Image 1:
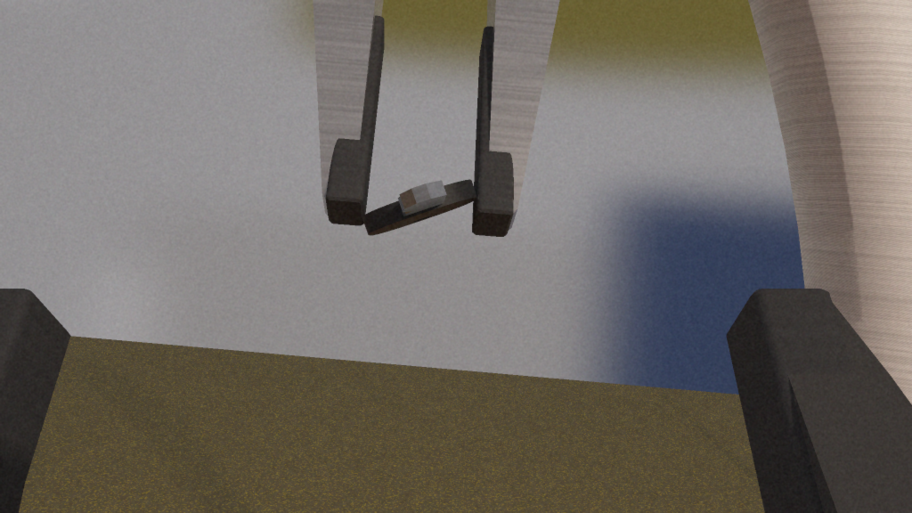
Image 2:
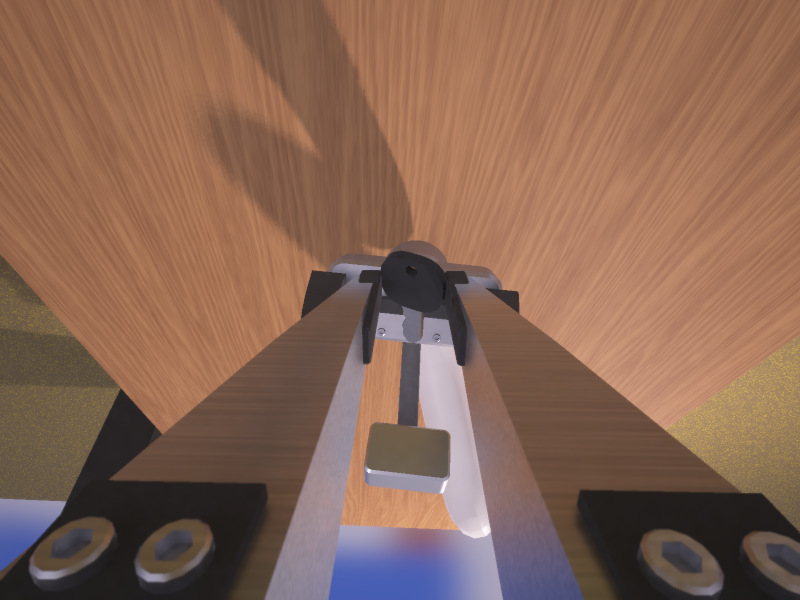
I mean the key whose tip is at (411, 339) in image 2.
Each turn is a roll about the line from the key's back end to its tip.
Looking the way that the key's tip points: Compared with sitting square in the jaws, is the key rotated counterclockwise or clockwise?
Clockwise
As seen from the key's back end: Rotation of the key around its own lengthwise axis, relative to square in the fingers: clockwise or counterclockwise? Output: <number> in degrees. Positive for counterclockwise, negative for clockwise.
-23
